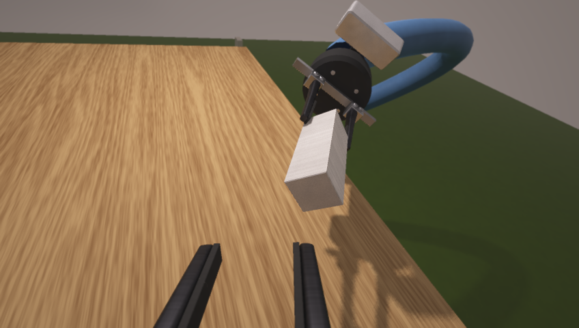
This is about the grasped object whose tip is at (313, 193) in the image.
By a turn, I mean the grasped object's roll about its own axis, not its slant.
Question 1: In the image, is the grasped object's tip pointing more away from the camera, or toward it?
toward
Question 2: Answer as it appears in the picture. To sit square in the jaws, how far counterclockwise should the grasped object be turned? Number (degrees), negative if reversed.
29
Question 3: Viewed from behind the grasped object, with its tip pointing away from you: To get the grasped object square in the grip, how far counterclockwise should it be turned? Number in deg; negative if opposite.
-29
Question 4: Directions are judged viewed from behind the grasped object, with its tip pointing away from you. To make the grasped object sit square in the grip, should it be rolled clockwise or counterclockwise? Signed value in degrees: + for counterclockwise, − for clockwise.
-29
